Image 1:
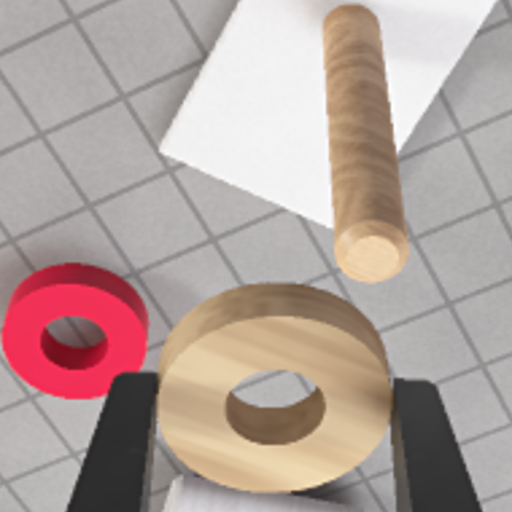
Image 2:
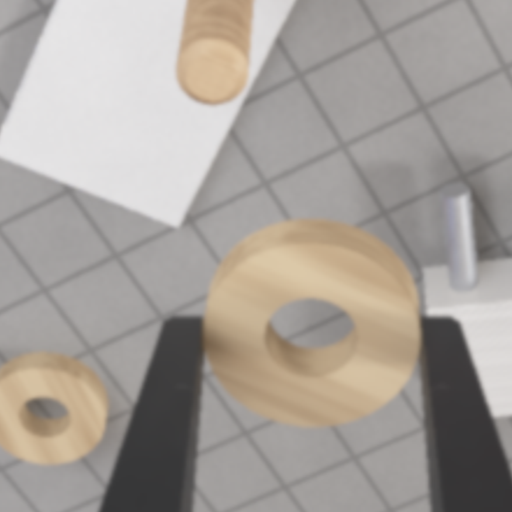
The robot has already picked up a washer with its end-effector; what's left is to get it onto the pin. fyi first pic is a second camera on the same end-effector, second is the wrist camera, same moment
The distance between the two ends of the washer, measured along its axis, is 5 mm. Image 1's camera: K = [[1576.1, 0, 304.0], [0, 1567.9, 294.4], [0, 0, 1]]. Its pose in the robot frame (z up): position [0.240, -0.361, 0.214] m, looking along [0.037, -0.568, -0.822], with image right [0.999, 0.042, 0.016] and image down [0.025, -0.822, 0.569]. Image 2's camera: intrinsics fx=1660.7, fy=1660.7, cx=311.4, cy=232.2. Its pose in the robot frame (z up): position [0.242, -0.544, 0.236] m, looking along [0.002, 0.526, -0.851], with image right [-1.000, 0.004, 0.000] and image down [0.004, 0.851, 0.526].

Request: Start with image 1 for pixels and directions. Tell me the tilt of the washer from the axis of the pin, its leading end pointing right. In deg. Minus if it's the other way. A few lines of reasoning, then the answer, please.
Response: Leading end at (273, 371)
10 mm back along its center line: (277, 444)
If it were straight, that would be at (273, 440)
The difference has a component of 3.8 px right
At about 11.45 px/mm, that's 3.8 / 11.45 = 0.3 mm
Its back end leans asin(0.3 / 10) = 2° that way, so its leading end points left
=> -2
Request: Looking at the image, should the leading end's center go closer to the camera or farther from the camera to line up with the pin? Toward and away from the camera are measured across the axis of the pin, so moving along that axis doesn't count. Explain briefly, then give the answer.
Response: Image 1: leading end at (273, 371), pin at (372, 258)
Image 2: leading end at (313, 310), pin at (211, 77)
Let g be the gap along the axis, d the offset away from image 1's camera, and s the offset to the right in image 1
s ≈ -10.7 mm
In image 1 it looks 9.6 mm out along the axis: 0.55 g + 0.83 d + 0.05 s = 9.6
In image 2 it looks 21.8 mm out along the axis: 0.45 g - 0.87 d + 0.2 s = 21.8
Solving: g = 33.7 mm, d = -10.1 mm
=> farther
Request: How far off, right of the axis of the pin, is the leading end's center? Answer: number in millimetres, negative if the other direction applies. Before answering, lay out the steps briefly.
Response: Leading end at (273, 371), pin at (372, 258)
Gap along the axis ≈ 33.7 mm
Pushed straight on, it lands at (273, 185)
Its miss has a component of 95.7 px left
Scale that way ≈ 8.94 px/mm
Offset = 95.7 / 8.94 = 10.7 mm
=> -10.7
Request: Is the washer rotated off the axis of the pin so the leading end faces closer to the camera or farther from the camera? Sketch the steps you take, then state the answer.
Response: If it were straight, the washer would be seen about 37° from end-on
It's seen about 40° from end-on
Its back end leans 40 - 37 = 3° farther from the camera, so its leading end points closer to the camera
=> closer
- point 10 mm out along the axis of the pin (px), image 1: (377, 308)
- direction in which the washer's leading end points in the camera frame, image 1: [-0.05, -0.61, 0.79]
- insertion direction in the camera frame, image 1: [-0.02, -0.57, 0.82]
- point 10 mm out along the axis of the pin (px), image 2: (206, 118)
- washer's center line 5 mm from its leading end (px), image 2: (311, 336)
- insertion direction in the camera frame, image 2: [0.00, -0.53, 0.85]
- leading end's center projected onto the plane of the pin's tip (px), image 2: (312, 147)
